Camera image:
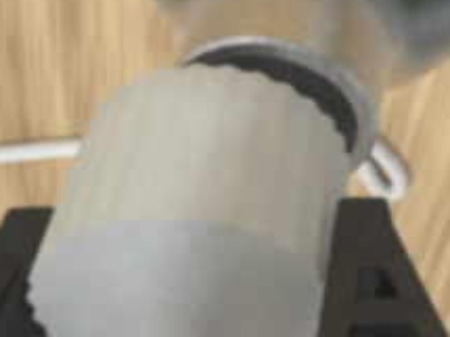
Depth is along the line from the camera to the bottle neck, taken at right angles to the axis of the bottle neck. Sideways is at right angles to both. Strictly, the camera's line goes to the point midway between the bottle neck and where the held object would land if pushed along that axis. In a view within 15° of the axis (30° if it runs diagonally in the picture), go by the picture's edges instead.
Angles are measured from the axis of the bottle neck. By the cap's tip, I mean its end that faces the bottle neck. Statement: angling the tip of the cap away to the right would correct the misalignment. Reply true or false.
true

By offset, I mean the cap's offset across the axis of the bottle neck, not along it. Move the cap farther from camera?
No

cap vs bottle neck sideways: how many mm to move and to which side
5 mm, right
